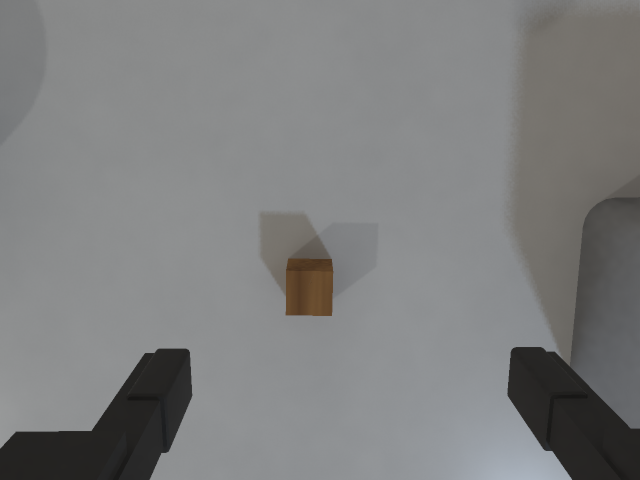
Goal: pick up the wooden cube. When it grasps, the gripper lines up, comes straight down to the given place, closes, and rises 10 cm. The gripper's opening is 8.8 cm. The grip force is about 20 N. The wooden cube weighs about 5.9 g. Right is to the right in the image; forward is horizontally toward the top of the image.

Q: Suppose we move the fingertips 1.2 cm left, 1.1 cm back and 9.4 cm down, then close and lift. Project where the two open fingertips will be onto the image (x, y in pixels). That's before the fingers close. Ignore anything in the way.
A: [209, 298] and [408, 298]

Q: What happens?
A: The fingers miss it, and close on air.

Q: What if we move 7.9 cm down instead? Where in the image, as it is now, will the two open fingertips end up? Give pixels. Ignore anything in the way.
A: [231, 285] and [444, 285]

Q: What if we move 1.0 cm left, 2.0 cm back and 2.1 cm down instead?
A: [176, 400] and [450, 399]

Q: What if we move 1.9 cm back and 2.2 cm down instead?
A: [208, 397] and [481, 396]

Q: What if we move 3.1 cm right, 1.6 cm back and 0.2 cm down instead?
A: [304, 420] and [608, 418]

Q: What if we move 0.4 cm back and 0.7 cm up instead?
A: [186, 400] and [515, 399]
